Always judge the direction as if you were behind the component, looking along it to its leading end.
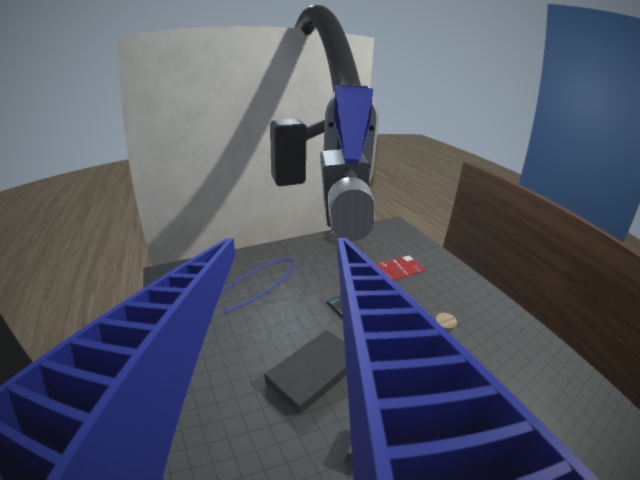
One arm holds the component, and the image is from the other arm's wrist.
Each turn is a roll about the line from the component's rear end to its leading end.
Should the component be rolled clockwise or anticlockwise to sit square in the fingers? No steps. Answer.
Anticlockwise

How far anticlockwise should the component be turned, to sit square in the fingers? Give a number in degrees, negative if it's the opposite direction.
7
